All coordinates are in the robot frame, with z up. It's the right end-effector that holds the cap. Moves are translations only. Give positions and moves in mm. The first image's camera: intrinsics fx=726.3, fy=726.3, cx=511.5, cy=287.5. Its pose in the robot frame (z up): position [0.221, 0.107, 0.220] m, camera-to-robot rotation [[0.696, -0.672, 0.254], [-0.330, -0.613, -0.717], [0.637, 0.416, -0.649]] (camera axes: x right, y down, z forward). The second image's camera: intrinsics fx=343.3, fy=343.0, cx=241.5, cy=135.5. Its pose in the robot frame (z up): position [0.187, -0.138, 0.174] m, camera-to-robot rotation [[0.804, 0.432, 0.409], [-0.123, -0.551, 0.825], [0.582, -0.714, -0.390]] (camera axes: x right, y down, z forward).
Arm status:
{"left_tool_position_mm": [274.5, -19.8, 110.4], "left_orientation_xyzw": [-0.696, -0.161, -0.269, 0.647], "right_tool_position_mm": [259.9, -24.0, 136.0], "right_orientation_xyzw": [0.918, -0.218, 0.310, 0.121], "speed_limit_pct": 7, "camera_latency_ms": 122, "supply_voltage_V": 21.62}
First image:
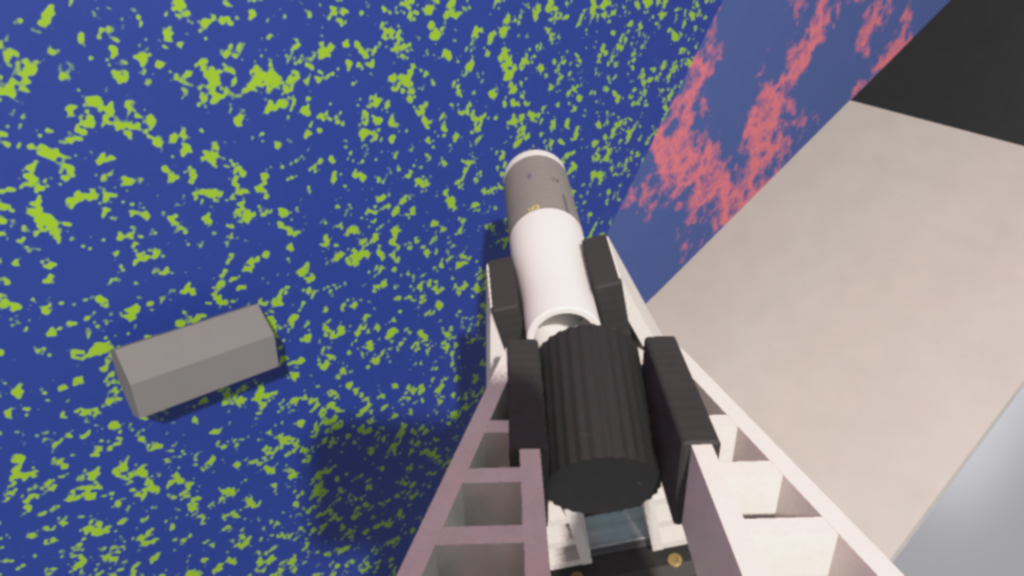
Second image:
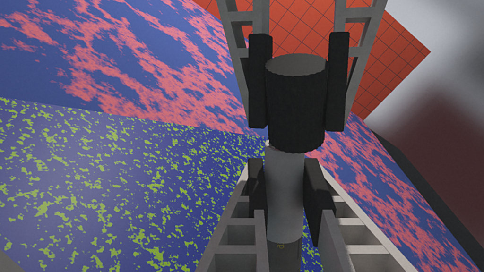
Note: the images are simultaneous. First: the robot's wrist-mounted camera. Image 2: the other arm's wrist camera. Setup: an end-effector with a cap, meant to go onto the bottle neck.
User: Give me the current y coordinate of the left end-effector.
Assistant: -19.8

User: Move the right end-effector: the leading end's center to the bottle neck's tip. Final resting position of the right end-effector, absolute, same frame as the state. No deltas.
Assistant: [259.7, -21.2, 130.0]
